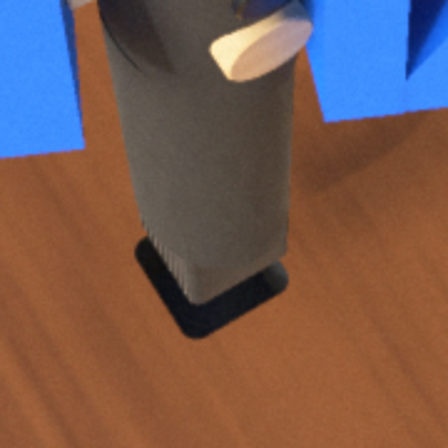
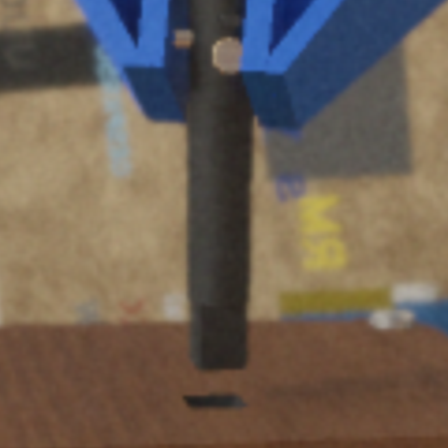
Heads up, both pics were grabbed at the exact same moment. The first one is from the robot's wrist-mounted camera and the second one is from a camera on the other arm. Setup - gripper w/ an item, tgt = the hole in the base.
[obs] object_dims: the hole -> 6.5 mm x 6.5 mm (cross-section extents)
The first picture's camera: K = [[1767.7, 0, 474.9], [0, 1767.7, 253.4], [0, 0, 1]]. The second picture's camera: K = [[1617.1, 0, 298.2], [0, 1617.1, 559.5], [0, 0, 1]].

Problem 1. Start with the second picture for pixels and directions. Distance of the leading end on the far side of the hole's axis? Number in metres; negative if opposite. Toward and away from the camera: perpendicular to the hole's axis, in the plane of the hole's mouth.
0.000

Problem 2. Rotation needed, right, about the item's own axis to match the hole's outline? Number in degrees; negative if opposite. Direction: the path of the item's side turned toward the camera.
0.0

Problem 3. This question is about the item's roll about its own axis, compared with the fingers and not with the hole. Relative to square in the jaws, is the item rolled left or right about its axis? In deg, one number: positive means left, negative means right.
-23.7

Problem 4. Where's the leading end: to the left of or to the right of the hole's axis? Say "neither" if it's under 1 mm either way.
neither

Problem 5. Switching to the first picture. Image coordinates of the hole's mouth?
(211, 265)

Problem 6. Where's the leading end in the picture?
(214, 238)

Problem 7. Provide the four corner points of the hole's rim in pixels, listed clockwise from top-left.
(127, 246), (232, 187), (295, 284), (190, 346)

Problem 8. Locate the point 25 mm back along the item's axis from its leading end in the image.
(199, 27)

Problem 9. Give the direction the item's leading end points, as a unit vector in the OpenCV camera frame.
[-0.12, 0.31, 0.94]

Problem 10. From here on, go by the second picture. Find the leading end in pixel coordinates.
(217, 365)

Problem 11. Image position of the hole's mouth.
(214, 401)

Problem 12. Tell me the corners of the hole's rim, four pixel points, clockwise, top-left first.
(181, 395), (237, 394), (249, 407), (190, 409)

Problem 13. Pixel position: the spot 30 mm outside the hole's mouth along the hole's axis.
(217, 120)

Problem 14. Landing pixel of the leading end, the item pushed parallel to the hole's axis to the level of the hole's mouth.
(217, 401)

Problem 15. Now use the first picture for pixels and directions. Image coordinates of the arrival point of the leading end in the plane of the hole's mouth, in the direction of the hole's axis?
(216, 262)

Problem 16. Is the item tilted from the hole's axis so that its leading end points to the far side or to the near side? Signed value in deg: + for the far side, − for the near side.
0.0
